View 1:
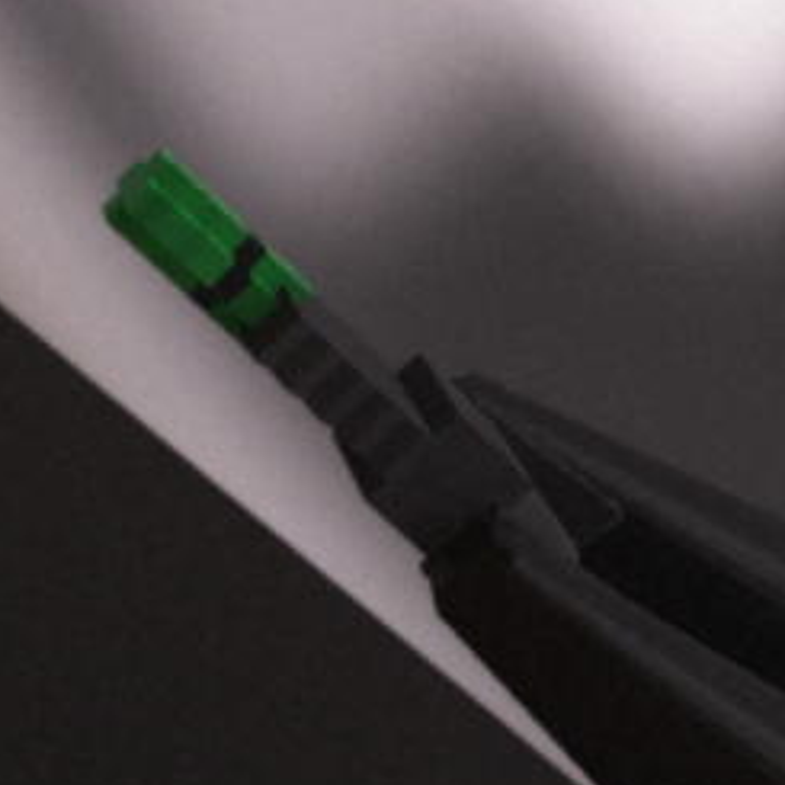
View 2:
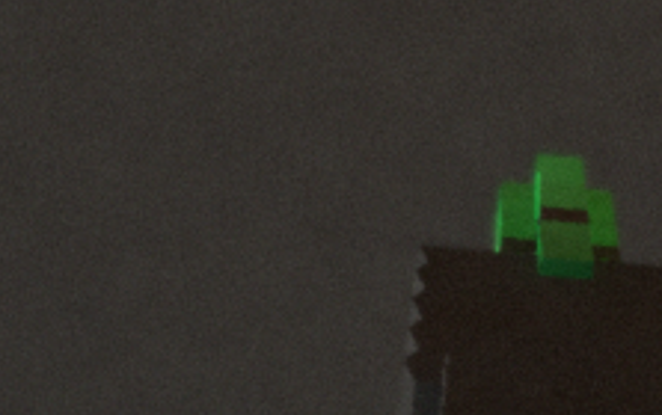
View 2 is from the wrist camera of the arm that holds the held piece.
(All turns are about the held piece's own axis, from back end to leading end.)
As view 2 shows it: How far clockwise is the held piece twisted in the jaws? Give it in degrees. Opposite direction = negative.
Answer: 13
